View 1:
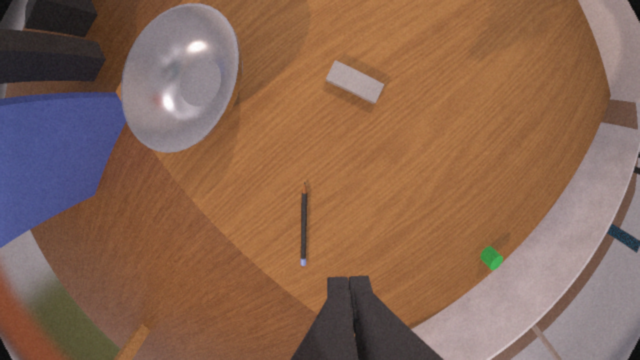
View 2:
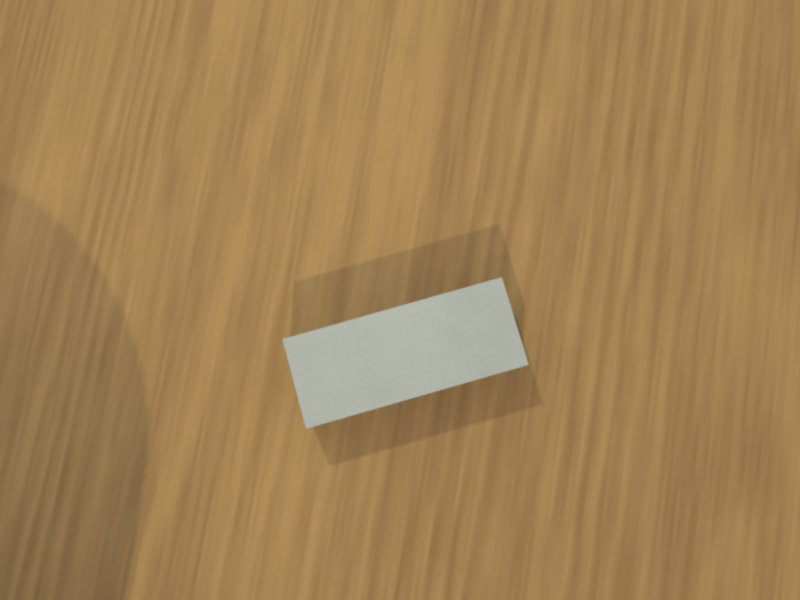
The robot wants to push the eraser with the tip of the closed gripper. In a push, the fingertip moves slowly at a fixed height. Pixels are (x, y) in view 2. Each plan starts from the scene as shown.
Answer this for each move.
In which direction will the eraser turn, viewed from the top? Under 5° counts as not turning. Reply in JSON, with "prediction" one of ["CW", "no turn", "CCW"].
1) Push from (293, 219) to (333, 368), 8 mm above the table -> {"prediction": "CCW"}
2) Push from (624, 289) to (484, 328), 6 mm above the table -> {"prediction": "no turn"}
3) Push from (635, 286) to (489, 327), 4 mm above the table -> {"prediction": "no turn"}
